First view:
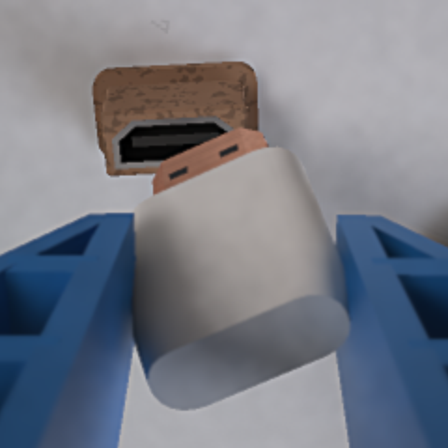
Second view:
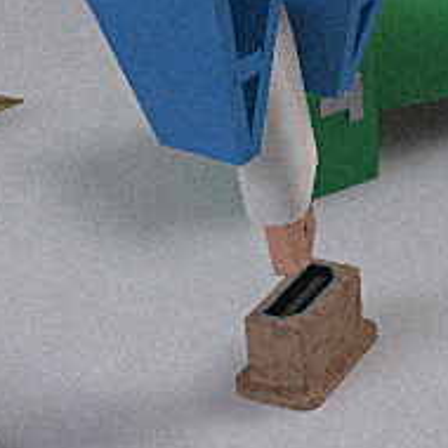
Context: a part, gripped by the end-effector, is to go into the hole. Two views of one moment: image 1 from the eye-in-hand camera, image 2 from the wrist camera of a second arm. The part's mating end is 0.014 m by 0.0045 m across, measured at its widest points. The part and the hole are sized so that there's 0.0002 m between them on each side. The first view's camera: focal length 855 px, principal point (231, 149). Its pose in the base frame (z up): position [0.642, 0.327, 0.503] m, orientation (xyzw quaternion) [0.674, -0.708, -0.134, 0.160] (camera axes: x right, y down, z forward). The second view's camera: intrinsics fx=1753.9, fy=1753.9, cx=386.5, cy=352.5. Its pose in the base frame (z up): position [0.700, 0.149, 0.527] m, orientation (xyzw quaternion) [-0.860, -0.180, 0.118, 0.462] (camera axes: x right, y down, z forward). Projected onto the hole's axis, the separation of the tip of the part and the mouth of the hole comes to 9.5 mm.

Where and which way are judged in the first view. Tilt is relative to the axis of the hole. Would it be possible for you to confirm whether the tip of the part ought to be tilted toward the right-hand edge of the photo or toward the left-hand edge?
It ought to be tilted toward the right-hand edge.
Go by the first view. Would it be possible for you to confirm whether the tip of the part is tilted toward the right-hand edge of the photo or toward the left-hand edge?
It is tilted toward the left-hand edge.
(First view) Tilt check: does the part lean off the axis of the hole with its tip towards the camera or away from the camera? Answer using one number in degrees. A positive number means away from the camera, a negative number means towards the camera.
-5.2
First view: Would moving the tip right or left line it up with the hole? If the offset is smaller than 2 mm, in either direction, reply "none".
Left
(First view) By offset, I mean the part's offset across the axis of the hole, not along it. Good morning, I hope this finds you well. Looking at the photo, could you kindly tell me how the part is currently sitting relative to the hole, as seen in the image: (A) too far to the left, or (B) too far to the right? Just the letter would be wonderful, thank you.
B
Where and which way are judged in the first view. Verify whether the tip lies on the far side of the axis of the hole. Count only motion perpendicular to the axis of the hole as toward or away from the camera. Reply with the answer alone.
No
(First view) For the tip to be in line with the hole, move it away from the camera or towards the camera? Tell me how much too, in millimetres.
2.0 mm away
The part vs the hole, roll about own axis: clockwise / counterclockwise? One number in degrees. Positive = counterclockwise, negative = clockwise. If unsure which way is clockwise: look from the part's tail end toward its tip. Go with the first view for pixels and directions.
21.7
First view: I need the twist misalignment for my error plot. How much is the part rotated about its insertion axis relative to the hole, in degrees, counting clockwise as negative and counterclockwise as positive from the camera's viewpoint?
21.7°
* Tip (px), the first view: (207, 158)
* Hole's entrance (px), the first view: (175, 142)
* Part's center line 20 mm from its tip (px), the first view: (229, 261)
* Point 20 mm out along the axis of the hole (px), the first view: (173, 217)
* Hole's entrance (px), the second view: (303, 291)
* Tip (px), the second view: (297, 247)
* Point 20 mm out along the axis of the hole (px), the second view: (293, 161)
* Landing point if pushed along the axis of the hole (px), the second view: (301, 308)
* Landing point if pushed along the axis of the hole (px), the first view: (206, 127)
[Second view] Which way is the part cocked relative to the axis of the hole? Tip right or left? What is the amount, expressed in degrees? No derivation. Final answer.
6.9 degrees right
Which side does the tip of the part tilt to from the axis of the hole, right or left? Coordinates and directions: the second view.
Right
